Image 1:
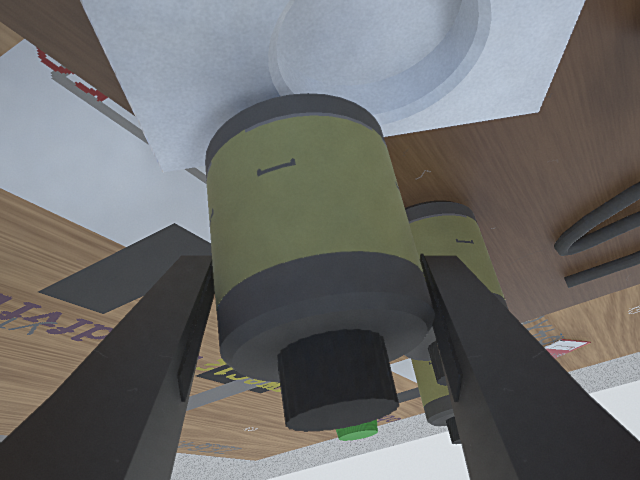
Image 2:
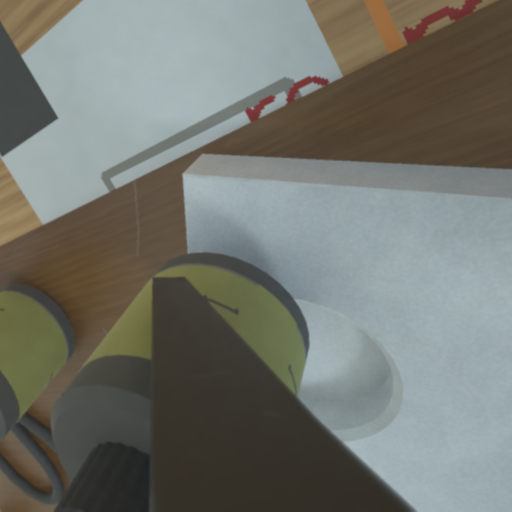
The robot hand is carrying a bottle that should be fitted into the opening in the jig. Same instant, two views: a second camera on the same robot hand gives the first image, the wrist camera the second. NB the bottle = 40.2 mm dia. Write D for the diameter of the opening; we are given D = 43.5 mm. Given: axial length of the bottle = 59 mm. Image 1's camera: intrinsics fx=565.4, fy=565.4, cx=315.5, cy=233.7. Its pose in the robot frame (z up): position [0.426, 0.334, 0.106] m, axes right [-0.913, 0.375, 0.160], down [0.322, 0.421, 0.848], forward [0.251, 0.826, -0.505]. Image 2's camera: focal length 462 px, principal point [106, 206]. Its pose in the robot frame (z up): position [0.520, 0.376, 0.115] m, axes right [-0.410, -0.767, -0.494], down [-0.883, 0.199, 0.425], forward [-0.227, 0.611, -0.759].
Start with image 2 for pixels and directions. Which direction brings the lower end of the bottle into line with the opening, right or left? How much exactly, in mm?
20.8 mm right

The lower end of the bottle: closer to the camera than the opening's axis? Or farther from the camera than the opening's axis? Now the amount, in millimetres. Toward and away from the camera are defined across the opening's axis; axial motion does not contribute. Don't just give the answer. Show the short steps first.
Image 2: leading end at [223, 318], opening at [297, 372]
Image 1: leading end at [294, 152], opening at [379, 51]
Let g be the gap along the axis, d the offset away from image 2's camera, and s the offset to the right in image 2
s ≈ -20.8 mm
In image 2 it looks -6.2 mm out along the axis: 0.7 g + 0.71 d + 0.07 s = -6.2
In image 1 it looks -24.7 mm across the axis (right is positive): 0.87 d + 0.49 s = -24.7
Solving: g = 10.1 mm, d = -16.7 mm
Answer: 16.7 mm closer
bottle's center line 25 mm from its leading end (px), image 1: [312, 247]
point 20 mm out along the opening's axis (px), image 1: [402, 121]
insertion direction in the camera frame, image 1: [-0.16, -0.85, 0.50]
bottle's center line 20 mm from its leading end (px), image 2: [195, 375]
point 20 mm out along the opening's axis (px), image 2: [281, 432]
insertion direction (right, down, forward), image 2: [0.49, -0.42, 0.76]
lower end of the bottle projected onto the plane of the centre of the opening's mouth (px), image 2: [234, 295]
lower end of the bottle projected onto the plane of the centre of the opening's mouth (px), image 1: [288, 118]
